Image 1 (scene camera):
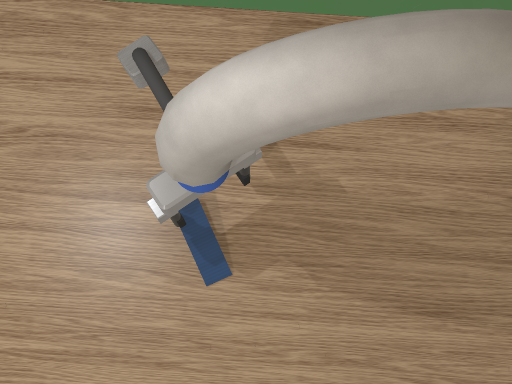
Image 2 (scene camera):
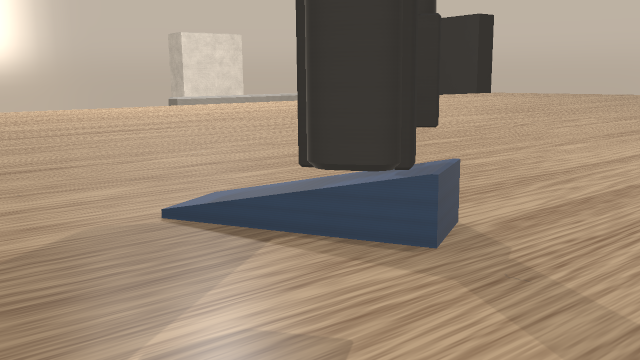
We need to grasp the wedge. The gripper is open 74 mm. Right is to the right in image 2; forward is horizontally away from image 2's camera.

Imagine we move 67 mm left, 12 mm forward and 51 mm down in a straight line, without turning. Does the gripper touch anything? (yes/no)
yes
